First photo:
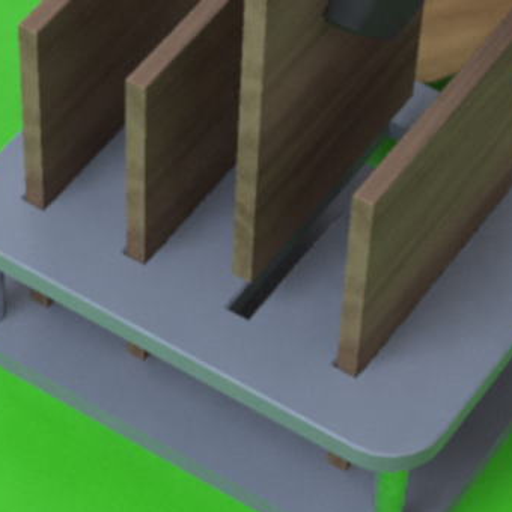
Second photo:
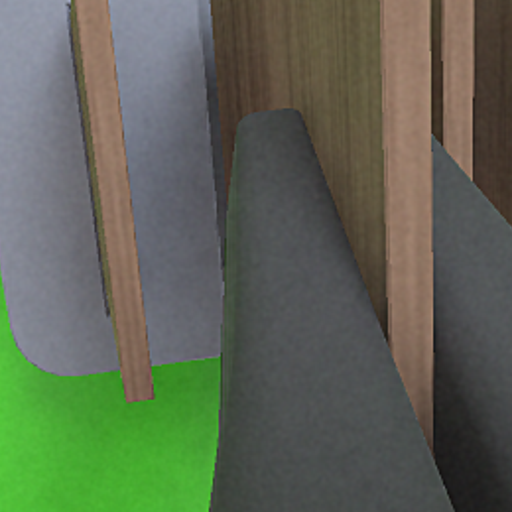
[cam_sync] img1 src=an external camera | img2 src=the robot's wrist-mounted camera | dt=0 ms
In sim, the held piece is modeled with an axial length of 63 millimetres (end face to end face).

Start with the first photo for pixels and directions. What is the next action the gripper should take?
It's lined up and straight, so guide it straight in.
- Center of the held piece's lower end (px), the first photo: (324, 182)
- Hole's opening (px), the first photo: (321, 215)
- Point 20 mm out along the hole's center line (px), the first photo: (328, 127)
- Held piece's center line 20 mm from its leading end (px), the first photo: (332, 92)
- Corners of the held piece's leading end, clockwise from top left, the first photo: (394, 87), (412, 96), (250, 284), (231, 274)
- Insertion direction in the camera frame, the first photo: [-0.01, 0.61, 0.79]
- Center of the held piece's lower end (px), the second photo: (234, 157)
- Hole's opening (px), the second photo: (224, 152)
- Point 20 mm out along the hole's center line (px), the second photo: (253, 165)
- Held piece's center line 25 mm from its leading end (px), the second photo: (276, 177)
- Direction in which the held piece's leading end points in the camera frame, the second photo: [-0.08, -0.28, 0.96]
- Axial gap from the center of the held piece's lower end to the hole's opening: 7.4 mm
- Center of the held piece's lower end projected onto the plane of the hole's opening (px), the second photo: (224, 153)
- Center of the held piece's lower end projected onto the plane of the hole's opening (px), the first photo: (322, 214)
